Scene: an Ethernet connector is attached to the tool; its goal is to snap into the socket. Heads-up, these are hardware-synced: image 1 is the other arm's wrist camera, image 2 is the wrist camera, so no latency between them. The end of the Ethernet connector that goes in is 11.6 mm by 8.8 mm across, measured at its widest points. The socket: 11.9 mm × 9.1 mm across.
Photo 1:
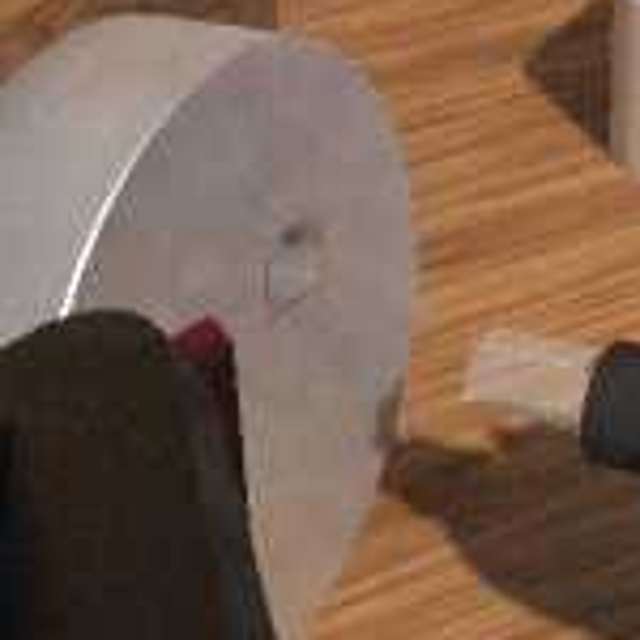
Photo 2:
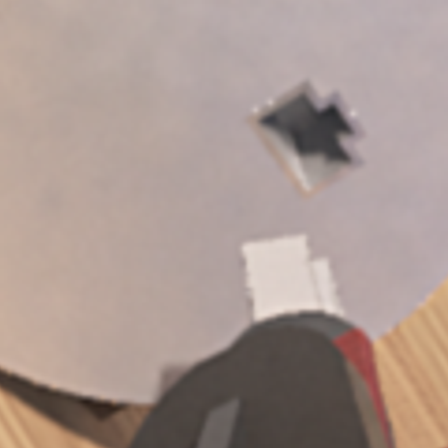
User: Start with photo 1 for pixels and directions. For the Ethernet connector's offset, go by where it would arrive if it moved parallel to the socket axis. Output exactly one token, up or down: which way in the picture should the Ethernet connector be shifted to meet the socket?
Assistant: up
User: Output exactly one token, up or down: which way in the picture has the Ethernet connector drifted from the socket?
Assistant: down
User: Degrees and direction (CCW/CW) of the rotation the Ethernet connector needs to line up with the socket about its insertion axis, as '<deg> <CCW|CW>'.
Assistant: 27.0 CCW
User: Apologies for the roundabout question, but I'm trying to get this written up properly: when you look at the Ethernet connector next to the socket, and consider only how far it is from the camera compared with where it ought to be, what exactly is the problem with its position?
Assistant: It's too far from the camera
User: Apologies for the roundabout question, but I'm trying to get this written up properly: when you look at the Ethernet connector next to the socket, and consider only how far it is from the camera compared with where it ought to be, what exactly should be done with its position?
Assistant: Move it closer to the camera
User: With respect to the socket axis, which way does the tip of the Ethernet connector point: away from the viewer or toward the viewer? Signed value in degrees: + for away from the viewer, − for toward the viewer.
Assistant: 0.0
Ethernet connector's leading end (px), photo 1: [485, 372]
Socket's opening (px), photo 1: [294, 271]
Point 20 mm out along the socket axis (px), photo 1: [442, 304]
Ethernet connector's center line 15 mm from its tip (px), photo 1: [603, 400]
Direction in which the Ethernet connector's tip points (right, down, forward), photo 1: [-0.84, -0.21, 0.50]
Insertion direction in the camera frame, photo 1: [-0.84, -0.21, 0.50]
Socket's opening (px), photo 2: [305, 141]
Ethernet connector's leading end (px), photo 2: [278, 283]
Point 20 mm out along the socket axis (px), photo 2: [330, 220]
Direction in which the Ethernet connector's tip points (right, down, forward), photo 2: [-0.10, -0.50, 0.86]
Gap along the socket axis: 25.5 mm
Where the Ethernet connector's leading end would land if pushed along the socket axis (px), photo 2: [254, 174]
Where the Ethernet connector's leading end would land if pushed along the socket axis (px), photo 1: [298, 327]
